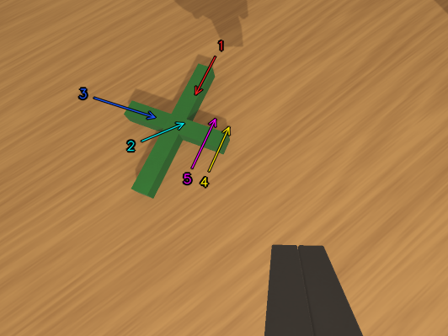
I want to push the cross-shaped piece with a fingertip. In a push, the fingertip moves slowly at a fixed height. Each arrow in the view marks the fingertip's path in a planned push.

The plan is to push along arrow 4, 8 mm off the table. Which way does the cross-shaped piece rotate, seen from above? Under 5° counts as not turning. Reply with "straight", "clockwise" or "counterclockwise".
counterclockwise
